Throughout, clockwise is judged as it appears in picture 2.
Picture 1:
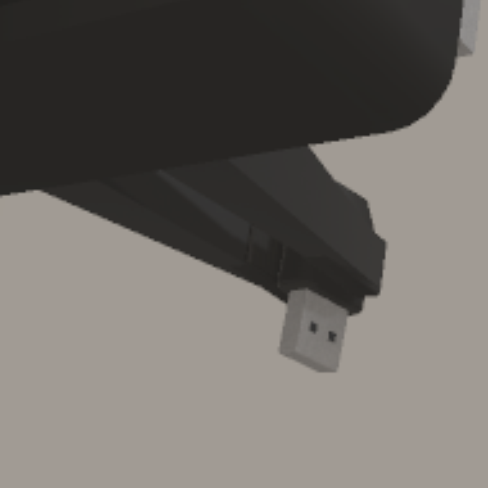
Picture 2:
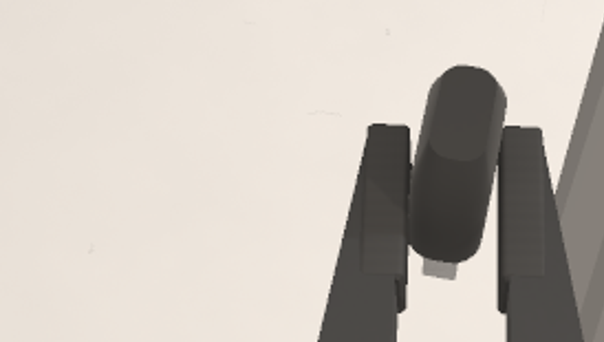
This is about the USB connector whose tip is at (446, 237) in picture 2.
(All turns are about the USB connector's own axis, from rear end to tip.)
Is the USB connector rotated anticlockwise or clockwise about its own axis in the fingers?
clockwise
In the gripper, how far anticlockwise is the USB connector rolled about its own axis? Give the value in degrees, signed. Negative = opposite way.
-9
